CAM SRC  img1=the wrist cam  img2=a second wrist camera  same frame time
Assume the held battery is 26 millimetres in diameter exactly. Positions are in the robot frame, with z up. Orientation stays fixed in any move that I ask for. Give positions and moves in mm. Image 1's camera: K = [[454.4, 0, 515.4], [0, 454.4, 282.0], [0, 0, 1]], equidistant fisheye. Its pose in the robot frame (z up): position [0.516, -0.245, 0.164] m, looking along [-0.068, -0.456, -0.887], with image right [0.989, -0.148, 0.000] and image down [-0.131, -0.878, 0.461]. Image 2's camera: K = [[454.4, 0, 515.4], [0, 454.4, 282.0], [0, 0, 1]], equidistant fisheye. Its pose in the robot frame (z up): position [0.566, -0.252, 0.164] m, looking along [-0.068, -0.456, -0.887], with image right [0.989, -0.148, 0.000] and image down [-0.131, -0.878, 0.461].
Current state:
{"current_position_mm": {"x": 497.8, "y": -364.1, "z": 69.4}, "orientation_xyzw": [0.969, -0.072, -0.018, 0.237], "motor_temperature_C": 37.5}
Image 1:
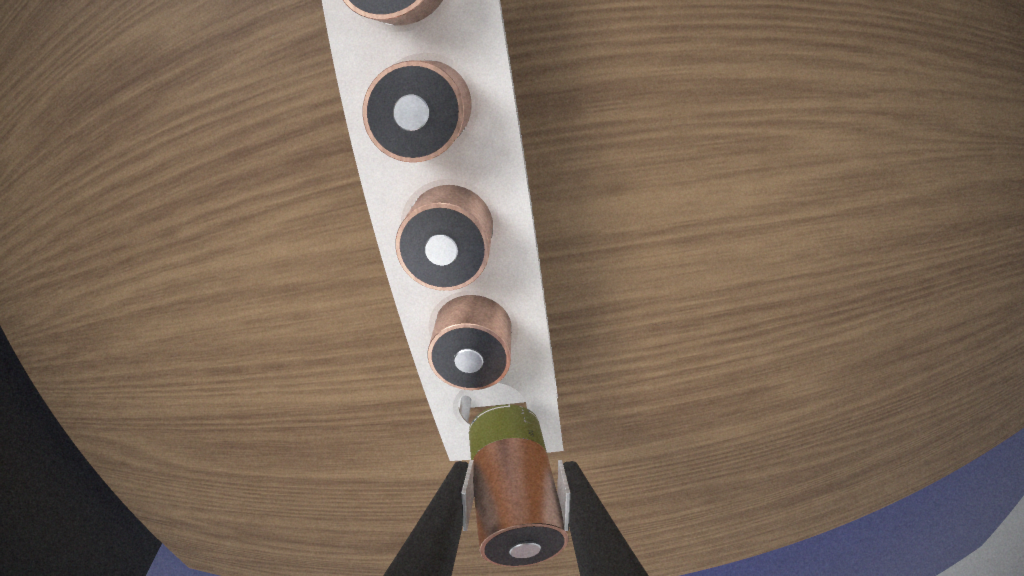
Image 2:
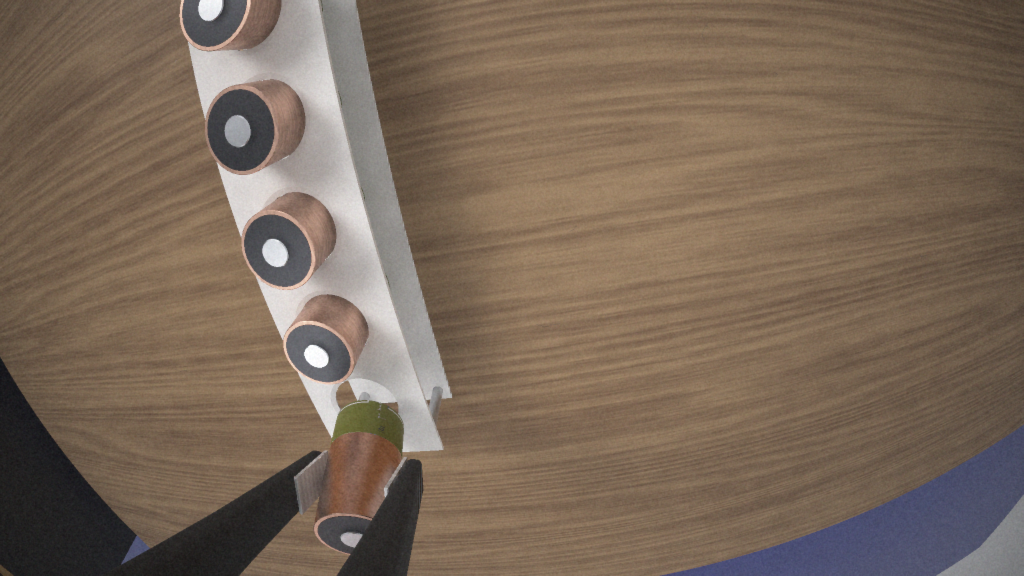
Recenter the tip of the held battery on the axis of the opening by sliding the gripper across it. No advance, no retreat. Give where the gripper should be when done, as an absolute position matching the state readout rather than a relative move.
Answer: {"x": 493.0, "y": -364.1, "z": 69.4}
